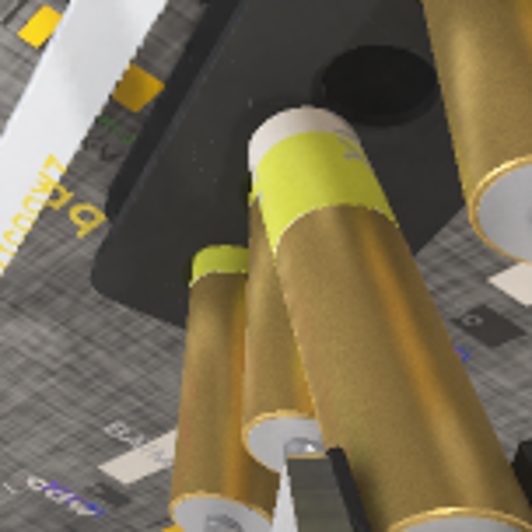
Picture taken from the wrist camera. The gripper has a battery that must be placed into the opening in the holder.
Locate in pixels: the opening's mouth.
(380, 95)
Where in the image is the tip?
(302, 151)
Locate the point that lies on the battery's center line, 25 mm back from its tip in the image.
(343, 264)
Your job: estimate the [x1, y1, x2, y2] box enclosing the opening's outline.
[322, 53, 440, 135]
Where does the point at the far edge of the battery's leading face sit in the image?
(308, 194)
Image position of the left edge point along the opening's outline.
(322, 95)
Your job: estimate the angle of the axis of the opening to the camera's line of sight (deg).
43 degrees
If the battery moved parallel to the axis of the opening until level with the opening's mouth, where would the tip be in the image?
(301, 114)
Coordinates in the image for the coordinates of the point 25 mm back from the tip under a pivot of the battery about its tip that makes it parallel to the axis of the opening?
(305, 282)
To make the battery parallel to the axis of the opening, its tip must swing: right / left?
right
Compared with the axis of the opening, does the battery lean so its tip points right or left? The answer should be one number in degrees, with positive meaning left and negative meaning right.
12
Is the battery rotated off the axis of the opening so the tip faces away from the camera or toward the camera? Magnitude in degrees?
away, 8 degrees
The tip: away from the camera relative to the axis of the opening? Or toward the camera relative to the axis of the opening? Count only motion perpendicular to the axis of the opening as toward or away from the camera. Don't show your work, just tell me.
away
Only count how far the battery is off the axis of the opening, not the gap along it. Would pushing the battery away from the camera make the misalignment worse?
Yes
